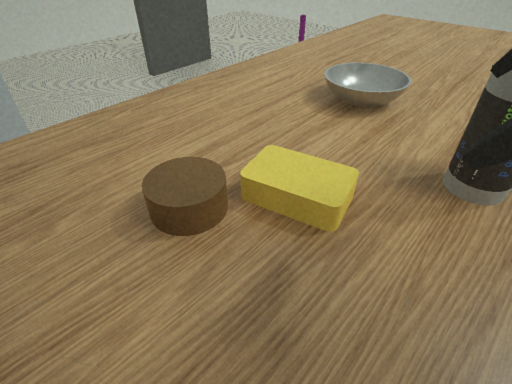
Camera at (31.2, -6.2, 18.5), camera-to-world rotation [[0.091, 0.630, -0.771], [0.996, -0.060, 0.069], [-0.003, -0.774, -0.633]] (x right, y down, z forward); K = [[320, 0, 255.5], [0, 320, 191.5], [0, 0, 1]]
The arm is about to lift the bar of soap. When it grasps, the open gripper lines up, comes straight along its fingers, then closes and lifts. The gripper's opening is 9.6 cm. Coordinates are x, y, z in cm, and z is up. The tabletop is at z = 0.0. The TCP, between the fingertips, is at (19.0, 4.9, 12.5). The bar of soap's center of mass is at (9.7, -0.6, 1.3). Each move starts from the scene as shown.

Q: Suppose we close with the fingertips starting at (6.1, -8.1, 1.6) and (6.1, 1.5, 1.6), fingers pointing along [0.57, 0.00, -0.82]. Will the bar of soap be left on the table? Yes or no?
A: Yes

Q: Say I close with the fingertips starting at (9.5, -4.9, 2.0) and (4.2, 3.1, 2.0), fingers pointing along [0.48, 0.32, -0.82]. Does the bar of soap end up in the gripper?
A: No.

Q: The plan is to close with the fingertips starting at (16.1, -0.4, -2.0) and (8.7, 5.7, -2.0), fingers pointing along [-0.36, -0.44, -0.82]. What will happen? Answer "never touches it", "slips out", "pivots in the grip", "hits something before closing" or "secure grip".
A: hits something before closing

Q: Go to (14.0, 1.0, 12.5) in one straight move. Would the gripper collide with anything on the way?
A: No.

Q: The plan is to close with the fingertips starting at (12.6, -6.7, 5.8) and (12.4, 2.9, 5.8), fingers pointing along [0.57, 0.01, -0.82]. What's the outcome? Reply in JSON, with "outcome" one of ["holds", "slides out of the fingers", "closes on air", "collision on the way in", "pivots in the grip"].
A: {"outcome": "closes on air"}

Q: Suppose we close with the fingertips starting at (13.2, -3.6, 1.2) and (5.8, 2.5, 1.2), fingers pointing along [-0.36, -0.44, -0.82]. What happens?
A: It's held firmly, and lifts cleanly.

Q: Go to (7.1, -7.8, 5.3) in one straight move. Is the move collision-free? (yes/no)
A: yes

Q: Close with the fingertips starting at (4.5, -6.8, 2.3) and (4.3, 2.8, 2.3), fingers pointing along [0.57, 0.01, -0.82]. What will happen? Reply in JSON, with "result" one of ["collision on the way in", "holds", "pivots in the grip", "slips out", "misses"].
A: {"result": "misses"}
